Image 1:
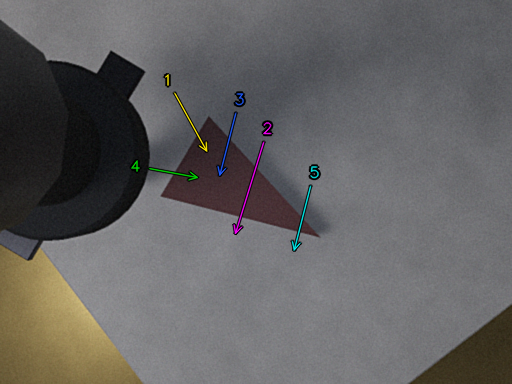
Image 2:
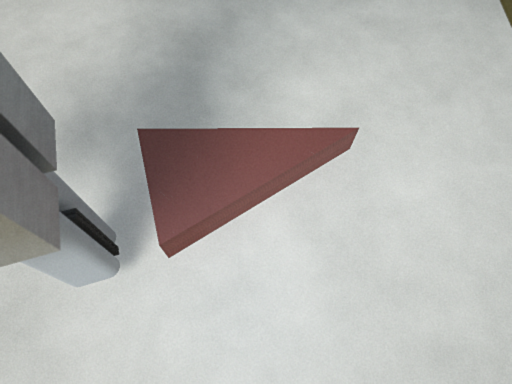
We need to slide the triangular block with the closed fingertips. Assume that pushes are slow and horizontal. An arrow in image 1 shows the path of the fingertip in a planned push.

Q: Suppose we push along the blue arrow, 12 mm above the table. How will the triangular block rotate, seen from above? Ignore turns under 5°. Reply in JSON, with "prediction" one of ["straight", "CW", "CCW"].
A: {"prediction": "CCW"}
